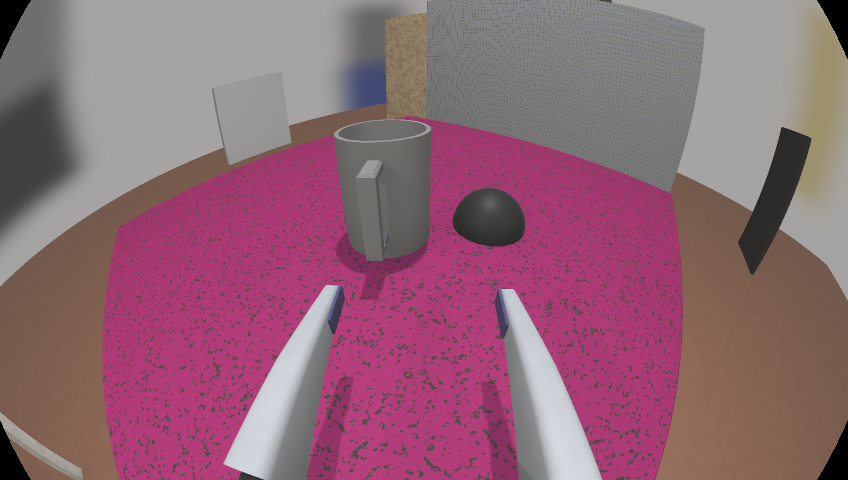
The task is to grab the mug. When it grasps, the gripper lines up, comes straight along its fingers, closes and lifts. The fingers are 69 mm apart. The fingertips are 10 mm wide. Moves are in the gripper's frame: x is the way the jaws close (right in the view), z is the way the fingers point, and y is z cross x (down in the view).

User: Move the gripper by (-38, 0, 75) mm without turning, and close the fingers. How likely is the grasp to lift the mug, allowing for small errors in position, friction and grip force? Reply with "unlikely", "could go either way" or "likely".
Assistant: likely

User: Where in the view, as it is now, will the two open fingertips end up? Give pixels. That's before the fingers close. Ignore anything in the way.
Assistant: (318, 209) and (418, 210)

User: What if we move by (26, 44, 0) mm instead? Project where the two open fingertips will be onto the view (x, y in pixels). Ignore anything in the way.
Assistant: (403, 348) and (524, 346)

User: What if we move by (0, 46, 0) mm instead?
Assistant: (359, 347) and (480, 350)
